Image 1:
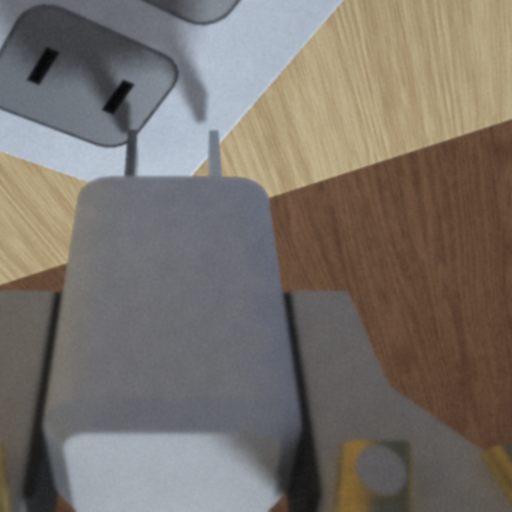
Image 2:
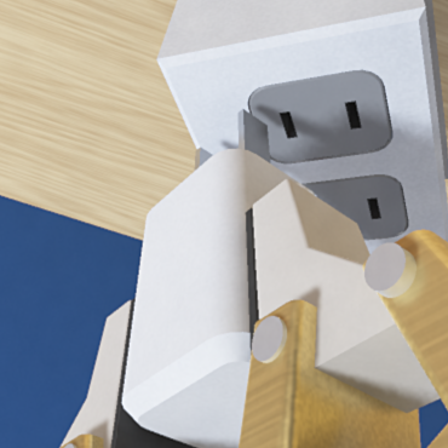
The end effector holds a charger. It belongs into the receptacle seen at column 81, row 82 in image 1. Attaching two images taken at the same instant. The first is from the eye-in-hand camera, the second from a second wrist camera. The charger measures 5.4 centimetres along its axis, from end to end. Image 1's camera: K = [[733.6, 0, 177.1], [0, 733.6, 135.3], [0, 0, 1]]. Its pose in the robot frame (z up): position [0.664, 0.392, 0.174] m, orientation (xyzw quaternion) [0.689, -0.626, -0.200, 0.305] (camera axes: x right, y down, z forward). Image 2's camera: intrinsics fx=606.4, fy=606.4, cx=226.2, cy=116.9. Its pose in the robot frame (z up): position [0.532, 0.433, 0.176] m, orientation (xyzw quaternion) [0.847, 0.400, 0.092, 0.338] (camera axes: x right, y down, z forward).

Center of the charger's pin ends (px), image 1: [173, 143]
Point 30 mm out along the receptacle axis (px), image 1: [83, 234]
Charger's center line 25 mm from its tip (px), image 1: [172, 262]
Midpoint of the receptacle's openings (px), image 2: [320, 120]
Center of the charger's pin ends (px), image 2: [230, 137]
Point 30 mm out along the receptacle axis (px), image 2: [320, 244]
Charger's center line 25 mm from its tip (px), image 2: [232, 235]
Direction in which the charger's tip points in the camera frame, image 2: [0.00, -0.62, 0.78]
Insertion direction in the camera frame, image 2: [0.11, -0.65, 0.75]
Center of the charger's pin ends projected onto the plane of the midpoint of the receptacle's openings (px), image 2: [232, 126]
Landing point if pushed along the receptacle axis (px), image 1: [171, 130]
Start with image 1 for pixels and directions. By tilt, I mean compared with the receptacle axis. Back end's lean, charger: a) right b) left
b
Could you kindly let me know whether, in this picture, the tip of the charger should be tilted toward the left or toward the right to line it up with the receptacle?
The tip should be tilted toward the left.
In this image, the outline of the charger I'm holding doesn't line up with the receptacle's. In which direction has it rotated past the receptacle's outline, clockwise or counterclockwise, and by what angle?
Counterclockwise, 32.0°.
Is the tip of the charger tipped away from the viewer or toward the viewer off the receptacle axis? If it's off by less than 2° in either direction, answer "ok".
Away
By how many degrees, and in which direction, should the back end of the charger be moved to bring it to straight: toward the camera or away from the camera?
4.0°, away from the camera
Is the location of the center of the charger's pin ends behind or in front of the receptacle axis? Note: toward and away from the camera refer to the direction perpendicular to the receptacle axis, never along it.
Behind
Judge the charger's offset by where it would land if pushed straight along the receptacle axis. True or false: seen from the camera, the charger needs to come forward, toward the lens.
True
